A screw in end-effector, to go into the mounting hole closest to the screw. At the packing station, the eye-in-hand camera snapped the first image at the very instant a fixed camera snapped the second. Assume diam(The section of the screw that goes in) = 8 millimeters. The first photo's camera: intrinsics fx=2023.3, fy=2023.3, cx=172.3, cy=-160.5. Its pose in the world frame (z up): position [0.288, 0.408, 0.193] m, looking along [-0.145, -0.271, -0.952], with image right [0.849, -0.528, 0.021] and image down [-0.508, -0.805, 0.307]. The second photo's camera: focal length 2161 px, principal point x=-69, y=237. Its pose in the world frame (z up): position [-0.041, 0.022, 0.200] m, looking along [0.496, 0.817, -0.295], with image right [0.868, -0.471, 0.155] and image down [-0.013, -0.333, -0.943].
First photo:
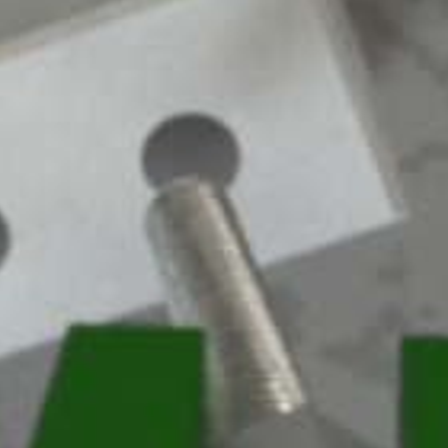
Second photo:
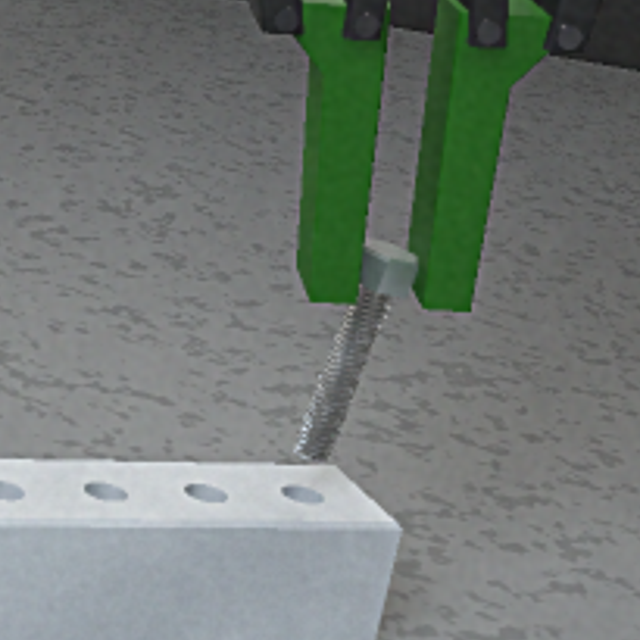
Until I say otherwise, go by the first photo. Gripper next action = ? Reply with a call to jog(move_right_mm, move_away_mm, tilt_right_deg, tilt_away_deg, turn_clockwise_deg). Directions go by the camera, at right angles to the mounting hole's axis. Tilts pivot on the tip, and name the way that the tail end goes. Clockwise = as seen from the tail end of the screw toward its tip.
jog(0.5, -0.8, -8, -1, 0)
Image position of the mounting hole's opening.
x=190, y=158
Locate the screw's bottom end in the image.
x=188, y=217
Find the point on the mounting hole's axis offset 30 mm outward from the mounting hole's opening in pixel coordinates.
x=202, y=339
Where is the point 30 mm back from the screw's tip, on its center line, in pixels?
x=259, y=417
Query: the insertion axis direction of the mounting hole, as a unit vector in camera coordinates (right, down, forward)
[-0.02, -0.31, 0.95]
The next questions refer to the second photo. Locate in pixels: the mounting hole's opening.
x=302, y=494
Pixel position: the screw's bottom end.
x=310, y=454
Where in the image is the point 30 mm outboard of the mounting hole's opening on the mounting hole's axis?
x=333, y=361
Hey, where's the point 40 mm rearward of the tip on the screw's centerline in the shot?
x=378, y=279
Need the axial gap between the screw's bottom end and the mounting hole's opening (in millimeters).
9.4 mm
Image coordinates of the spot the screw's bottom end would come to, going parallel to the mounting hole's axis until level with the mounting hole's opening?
x=300, y=495
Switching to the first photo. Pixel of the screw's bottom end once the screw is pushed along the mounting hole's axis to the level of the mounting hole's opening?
x=185, y=166
